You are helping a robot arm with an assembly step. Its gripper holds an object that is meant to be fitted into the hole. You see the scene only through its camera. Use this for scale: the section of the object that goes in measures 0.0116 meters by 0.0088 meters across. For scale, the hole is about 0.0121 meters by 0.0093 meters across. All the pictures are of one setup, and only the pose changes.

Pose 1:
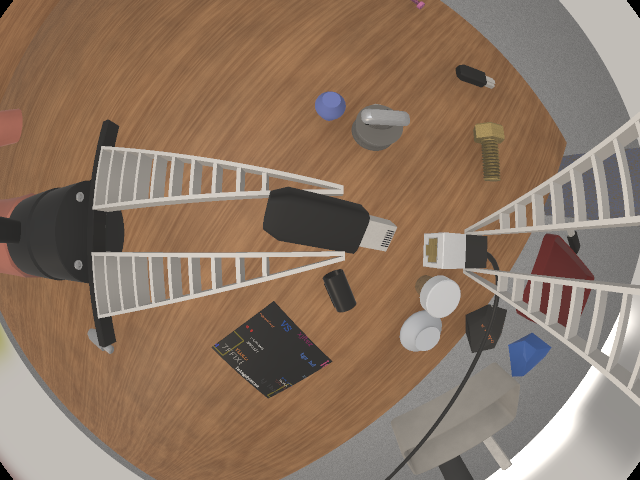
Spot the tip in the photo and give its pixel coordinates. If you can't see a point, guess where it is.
[388, 235]
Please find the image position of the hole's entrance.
[432, 250]
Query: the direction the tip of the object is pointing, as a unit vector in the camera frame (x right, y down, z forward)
[0.94, 0.17, 0.31]
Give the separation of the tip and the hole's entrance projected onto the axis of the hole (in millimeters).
30 mm

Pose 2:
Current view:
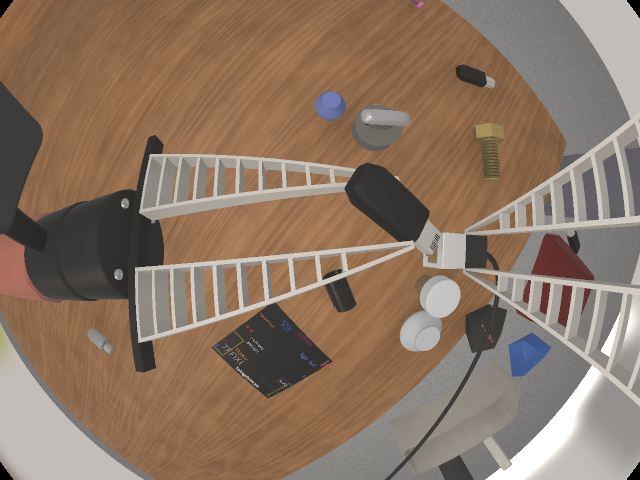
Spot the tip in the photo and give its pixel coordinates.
[432, 244]
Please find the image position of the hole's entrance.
[432, 250]
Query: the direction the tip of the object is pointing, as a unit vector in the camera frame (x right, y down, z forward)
[0.79, 0.53, 0.32]
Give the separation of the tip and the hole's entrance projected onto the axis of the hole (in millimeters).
3 mm

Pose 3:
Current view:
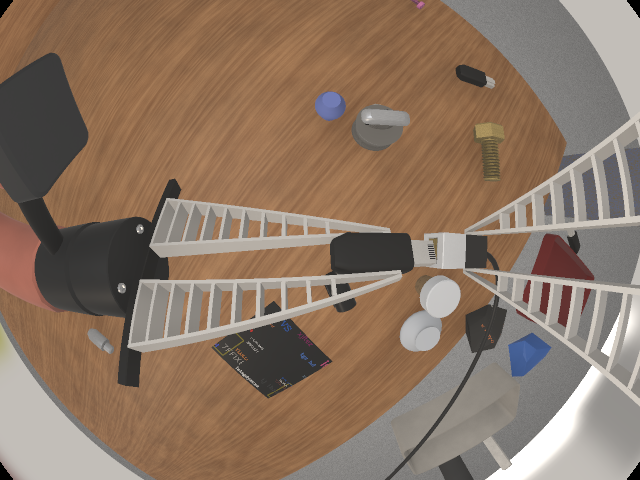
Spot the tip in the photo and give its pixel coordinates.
[431, 253]
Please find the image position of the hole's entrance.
[432, 250]
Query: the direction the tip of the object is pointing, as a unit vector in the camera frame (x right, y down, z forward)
[0.99, 0.01, 0.14]
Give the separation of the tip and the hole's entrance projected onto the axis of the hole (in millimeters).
1 mm
